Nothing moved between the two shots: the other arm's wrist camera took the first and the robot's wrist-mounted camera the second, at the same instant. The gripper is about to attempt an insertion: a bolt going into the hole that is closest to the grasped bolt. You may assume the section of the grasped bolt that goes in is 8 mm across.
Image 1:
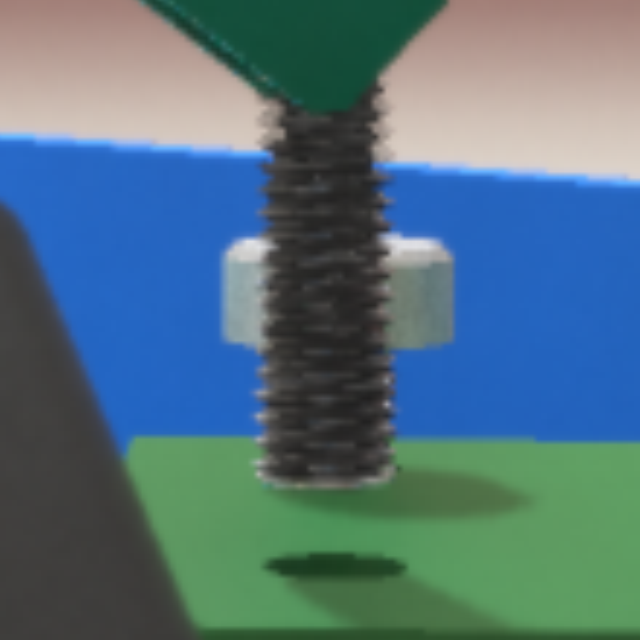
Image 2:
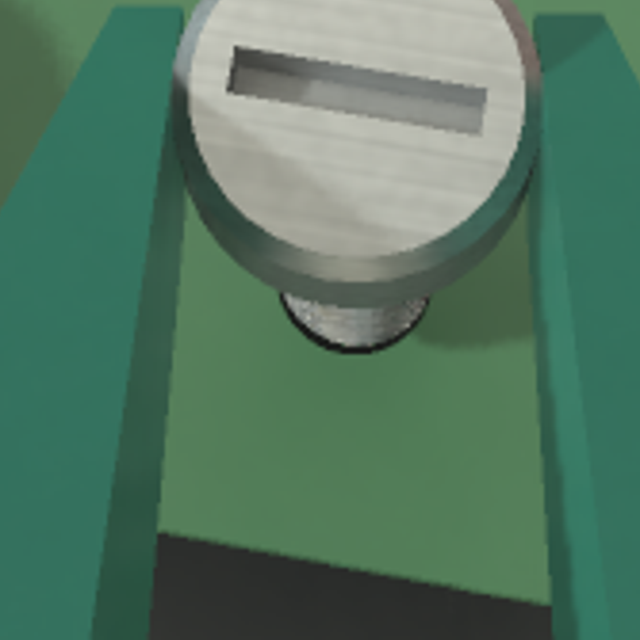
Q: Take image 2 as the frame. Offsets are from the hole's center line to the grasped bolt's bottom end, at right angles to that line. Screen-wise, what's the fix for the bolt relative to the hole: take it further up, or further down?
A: Take it further up on the screen.
